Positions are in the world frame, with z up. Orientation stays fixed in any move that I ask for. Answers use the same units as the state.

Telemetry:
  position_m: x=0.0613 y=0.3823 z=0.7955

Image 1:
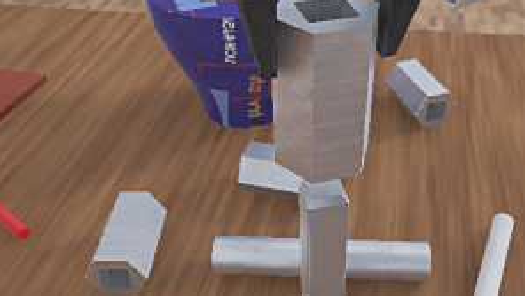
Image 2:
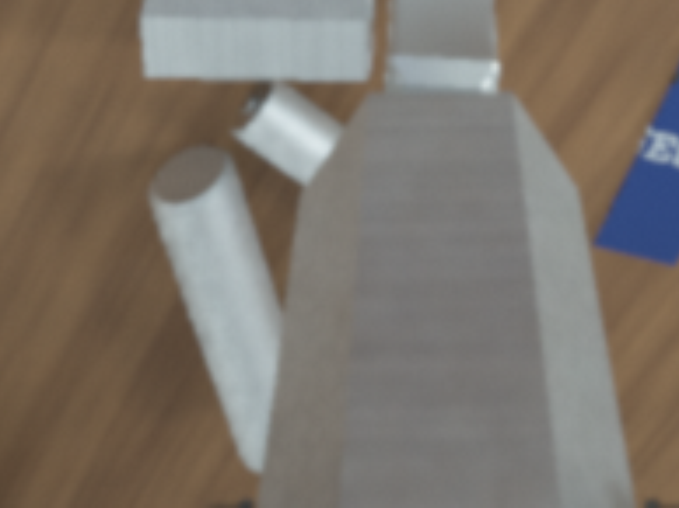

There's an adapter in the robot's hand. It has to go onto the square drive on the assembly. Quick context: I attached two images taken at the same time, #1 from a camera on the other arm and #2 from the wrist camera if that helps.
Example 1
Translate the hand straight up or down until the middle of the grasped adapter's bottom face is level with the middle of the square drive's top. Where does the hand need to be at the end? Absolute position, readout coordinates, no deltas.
x=0.0613 y=0.3823 z=0.7842
